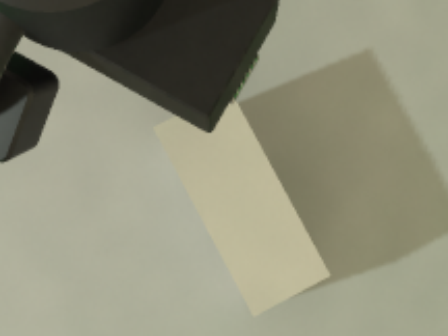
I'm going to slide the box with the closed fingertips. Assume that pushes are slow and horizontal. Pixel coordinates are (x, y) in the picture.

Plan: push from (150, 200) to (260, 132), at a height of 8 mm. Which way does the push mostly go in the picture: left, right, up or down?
right

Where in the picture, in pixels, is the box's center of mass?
(240, 204)

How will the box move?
It slides, and turns clockwise by about 55° (seen from above).
